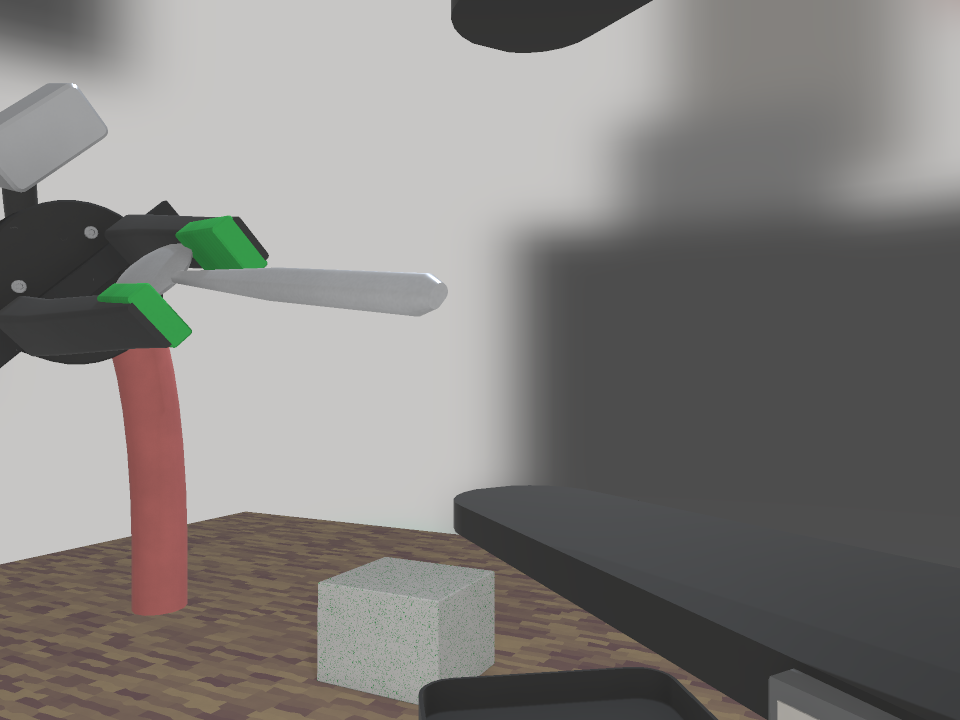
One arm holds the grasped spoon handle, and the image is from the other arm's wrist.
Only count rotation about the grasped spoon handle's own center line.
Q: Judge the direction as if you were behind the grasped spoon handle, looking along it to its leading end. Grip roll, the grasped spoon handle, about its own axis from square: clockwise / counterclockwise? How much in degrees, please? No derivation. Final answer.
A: Clockwise, 6 deg

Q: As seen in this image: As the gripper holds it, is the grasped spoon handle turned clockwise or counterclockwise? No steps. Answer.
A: Counterclockwise

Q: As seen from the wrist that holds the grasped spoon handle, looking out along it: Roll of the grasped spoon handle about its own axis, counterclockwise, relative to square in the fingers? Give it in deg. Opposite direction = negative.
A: -6

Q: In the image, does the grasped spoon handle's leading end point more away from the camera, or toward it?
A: Toward

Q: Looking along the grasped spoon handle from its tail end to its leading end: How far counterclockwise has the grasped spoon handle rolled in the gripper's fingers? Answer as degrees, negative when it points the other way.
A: -6
